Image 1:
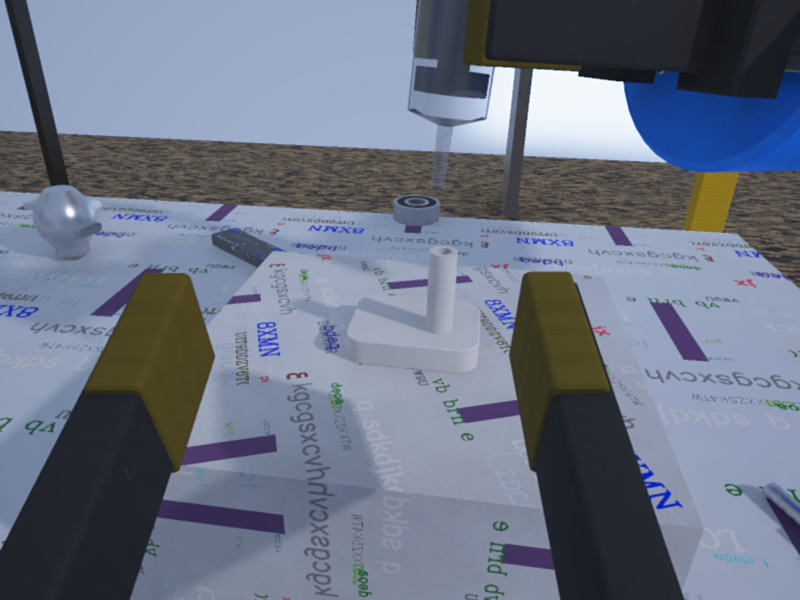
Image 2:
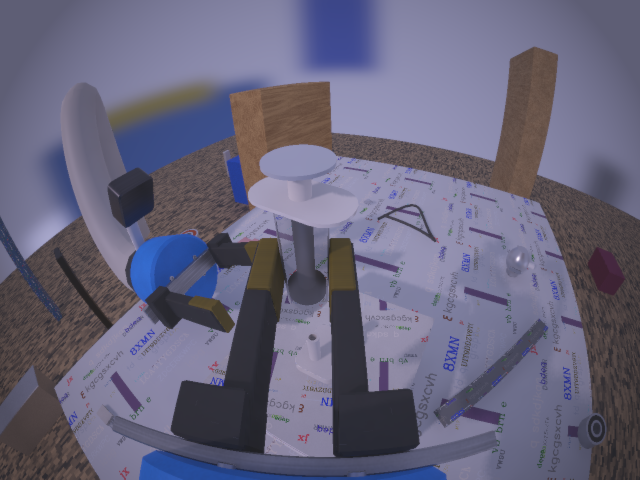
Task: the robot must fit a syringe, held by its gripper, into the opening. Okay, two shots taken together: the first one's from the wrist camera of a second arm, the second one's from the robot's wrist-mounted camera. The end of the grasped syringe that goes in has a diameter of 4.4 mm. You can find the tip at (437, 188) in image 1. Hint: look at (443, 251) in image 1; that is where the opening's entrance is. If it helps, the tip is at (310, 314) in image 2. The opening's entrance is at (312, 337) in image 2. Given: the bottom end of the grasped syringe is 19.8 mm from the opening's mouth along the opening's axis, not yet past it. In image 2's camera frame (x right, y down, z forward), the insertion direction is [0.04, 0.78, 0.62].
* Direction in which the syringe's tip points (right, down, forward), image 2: [0.01, 0.71, 0.70]
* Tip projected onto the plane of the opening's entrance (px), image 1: (433, 252)
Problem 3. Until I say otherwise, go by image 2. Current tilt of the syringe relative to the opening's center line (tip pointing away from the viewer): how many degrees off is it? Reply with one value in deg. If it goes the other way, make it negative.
6
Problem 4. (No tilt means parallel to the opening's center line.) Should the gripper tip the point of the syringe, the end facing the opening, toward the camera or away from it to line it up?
Toward the camera
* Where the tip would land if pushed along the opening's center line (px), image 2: (312, 332)
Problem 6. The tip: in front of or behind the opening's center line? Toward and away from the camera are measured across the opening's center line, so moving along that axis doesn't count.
Behind
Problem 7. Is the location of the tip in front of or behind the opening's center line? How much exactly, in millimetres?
Behind, 3.3 mm
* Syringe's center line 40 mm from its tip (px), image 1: (457, 35)
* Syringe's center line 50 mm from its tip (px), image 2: (305, 257)
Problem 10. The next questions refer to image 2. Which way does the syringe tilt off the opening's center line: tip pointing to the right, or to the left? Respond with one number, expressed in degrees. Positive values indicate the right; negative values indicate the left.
-1
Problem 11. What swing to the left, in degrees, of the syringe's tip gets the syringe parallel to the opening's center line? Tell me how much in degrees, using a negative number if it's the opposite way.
-1
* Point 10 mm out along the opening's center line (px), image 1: (445, 219)
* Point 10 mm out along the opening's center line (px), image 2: (311, 328)
